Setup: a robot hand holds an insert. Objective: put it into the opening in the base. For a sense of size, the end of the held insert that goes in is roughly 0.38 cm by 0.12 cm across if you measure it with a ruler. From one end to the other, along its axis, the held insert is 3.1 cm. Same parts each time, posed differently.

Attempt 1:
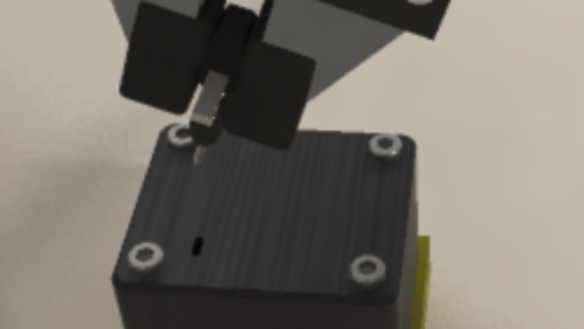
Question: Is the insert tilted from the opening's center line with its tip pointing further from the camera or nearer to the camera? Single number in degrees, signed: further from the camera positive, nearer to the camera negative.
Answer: 7
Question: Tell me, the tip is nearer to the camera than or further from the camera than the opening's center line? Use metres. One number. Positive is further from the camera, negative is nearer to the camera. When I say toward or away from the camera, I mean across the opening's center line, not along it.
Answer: 0.0006
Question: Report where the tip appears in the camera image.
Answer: (199, 156)
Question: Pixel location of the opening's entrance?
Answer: (197, 246)
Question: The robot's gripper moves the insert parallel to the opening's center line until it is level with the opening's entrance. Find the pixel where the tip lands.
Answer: (213, 240)

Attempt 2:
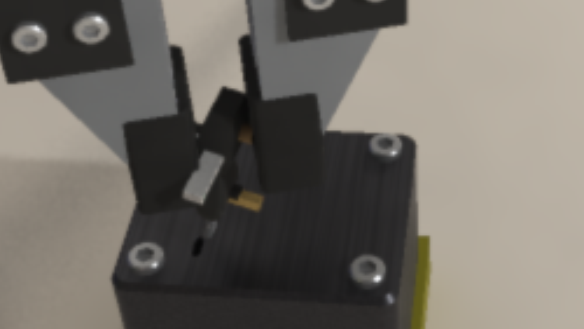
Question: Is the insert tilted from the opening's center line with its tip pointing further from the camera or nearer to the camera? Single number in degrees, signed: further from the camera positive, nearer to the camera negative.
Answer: 4
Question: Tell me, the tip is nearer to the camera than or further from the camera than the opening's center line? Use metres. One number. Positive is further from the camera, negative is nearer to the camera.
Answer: 0.0001
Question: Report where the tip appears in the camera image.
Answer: (210, 230)
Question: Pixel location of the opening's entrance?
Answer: (197, 246)
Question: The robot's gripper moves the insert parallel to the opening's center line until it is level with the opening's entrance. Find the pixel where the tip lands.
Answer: (212, 242)

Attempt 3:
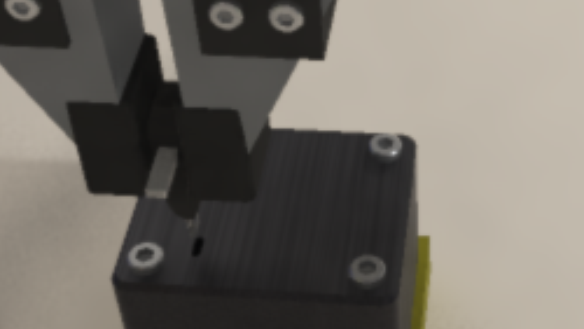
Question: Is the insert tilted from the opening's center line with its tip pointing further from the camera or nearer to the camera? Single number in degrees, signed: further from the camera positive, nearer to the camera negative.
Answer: 0
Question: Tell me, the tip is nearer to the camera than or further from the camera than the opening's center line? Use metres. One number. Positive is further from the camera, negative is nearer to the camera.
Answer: 0.0000
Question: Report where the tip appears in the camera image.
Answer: (194, 229)
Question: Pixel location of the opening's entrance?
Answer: (197, 246)
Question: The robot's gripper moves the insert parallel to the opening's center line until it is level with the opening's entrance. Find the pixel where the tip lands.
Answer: (197, 246)

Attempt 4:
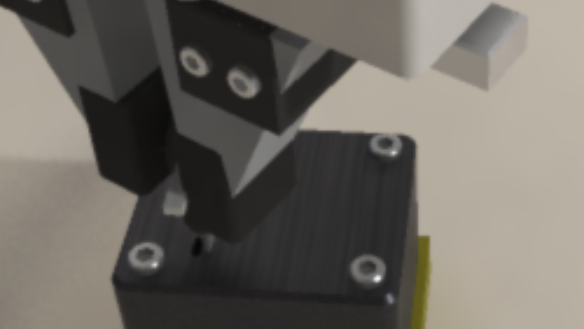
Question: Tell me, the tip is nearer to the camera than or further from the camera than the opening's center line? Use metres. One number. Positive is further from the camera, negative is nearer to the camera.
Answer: -0.0007
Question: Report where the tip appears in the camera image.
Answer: (209, 244)
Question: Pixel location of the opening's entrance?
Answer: (197, 246)
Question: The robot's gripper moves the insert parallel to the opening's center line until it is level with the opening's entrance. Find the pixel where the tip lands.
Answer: (209, 246)

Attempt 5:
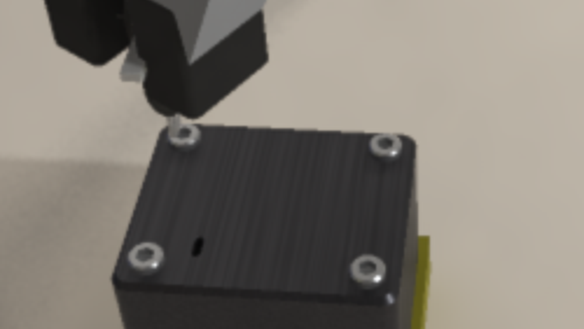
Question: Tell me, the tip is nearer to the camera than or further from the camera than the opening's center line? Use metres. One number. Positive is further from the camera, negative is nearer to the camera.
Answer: 0.0000
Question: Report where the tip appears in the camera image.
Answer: (175, 129)
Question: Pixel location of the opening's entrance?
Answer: (197, 246)
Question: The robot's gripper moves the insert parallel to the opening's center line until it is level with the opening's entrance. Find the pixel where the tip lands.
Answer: (197, 246)

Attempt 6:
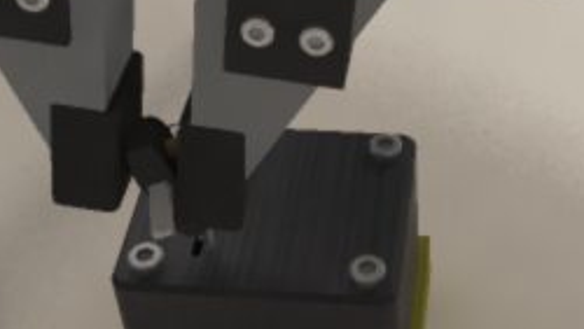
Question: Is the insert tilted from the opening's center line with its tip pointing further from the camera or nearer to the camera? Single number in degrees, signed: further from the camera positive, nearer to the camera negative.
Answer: 5
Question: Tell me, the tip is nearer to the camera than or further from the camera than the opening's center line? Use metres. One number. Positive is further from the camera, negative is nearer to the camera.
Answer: -0.0013
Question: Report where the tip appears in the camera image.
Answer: (210, 240)
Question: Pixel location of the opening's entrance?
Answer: (197, 246)
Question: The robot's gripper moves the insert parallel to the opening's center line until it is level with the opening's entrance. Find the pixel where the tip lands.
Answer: (211, 249)

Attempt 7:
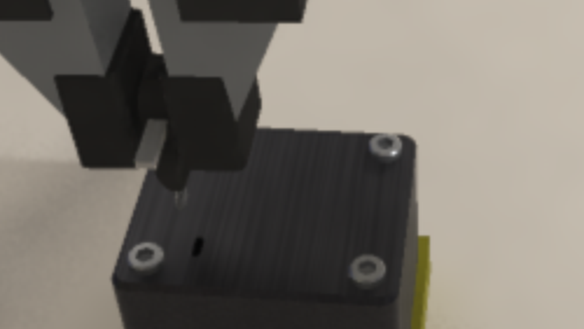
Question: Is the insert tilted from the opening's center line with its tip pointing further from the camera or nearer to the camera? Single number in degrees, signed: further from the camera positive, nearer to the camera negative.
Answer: 1
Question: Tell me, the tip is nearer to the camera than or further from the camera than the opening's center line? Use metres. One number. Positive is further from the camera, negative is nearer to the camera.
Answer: 0.0051
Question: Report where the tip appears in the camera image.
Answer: (182, 202)
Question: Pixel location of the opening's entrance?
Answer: (197, 246)
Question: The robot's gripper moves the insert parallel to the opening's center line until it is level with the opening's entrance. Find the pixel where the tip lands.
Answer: (186, 225)
